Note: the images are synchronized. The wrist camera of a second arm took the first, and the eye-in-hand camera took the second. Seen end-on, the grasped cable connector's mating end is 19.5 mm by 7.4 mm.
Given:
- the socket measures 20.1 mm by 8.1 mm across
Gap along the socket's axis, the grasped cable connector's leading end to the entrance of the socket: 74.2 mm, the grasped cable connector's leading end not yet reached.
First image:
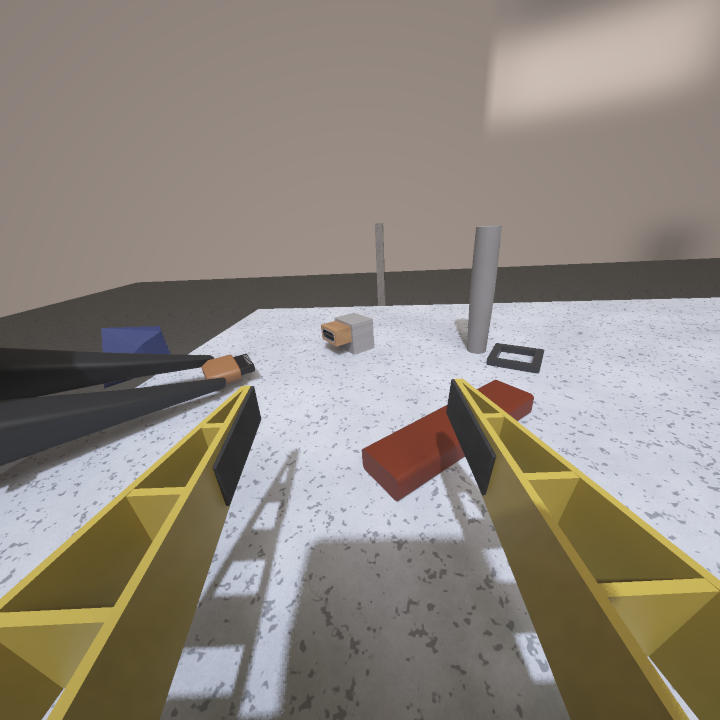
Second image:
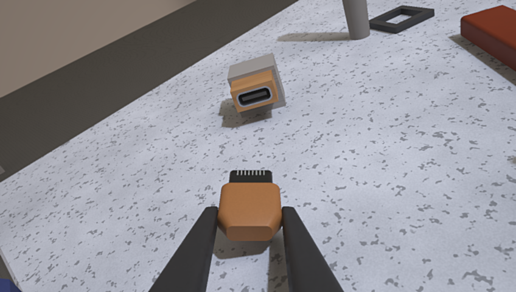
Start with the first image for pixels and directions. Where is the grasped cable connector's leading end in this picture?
(250, 362)
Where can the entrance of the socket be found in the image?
(328, 335)
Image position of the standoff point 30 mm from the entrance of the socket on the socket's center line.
(299, 343)
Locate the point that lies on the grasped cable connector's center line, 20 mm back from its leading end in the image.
(226, 369)
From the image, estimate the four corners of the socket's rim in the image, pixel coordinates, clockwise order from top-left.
(322, 328), (333, 333), (334, 342), (323, 336)
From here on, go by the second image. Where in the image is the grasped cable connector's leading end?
(251, 176)
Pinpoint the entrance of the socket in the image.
(254, 96)
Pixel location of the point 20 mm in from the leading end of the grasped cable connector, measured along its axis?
(250, 205)
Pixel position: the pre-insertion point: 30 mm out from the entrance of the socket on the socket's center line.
(253, 120)
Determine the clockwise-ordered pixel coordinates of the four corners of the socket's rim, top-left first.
(236, 95), (268, 86), (271, 98), (241, 106)
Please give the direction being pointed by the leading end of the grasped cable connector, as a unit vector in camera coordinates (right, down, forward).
[0.00, -0.53, 0.85]
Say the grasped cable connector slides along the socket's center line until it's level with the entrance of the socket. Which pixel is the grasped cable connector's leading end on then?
(254, 103)
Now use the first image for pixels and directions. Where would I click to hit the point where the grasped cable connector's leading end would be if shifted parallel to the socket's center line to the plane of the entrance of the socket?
(328, 339)
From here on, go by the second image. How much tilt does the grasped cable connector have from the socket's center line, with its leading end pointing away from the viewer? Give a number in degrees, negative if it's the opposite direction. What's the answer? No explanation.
+1
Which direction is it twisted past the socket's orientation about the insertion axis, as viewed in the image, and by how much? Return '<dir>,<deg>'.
clockwise,18
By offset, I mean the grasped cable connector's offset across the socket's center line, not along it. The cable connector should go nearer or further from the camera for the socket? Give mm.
Nearer, 4.9 mm.
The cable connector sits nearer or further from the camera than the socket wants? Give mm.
Further, 4.9 mm.
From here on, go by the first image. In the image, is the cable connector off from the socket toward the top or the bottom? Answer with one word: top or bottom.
bottom
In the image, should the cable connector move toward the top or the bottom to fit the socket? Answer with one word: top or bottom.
top
